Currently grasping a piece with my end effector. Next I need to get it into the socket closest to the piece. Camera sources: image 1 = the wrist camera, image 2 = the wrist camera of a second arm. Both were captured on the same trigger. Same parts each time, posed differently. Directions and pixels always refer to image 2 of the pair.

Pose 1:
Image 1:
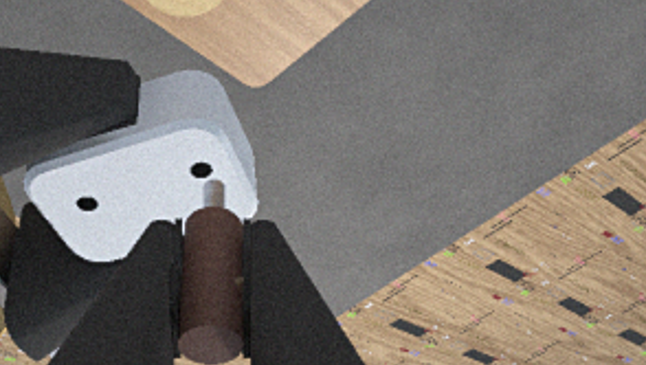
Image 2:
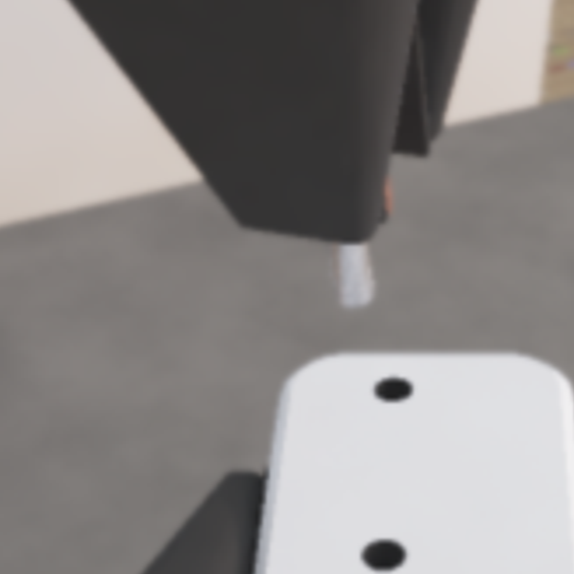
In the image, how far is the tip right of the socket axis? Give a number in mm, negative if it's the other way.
-4
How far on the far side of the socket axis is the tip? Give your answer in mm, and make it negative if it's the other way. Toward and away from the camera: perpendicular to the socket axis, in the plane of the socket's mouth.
4
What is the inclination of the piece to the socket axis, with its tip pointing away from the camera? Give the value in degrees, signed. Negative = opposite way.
1.7
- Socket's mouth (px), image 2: [393, 389]
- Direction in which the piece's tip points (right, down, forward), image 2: [0.07, 0.65, 0.75]

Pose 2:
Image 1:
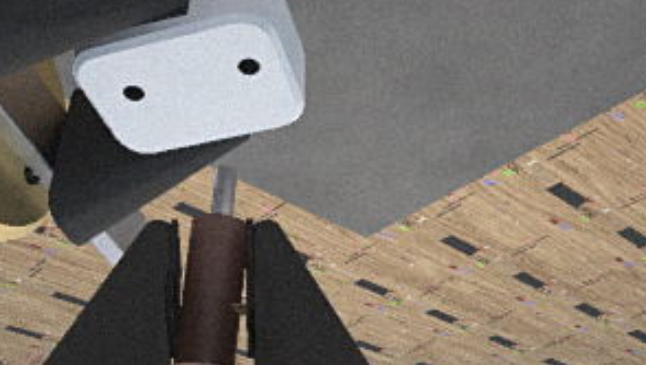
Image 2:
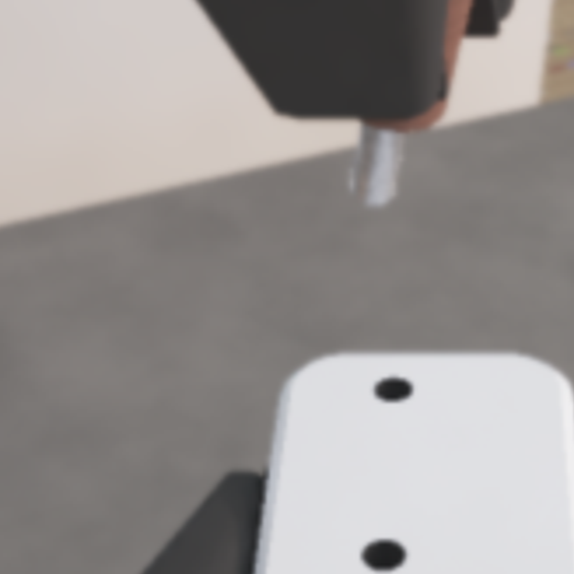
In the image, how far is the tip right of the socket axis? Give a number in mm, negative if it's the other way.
-1
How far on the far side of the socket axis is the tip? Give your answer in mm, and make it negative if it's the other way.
-3
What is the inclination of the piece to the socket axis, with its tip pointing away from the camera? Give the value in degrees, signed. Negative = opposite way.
8.8
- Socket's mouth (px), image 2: [393, 389]
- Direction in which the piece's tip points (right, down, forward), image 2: [-0.20, 0.56, 0.80]

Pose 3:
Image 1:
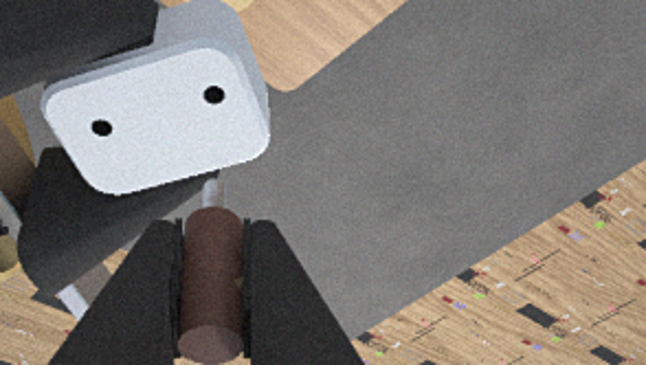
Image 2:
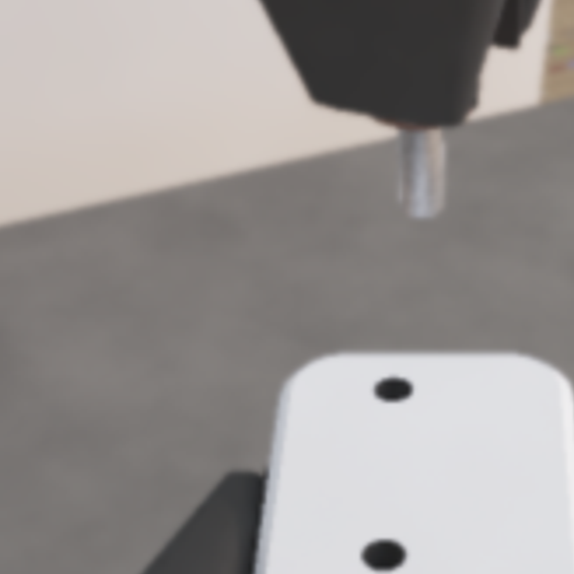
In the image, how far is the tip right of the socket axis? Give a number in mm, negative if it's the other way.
4
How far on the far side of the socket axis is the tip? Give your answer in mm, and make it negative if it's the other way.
-1
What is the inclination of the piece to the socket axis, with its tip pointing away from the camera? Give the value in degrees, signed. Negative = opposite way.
0.0
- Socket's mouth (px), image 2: [393, 389]
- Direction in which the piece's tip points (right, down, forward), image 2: [0.00, 0.68, 0.73]
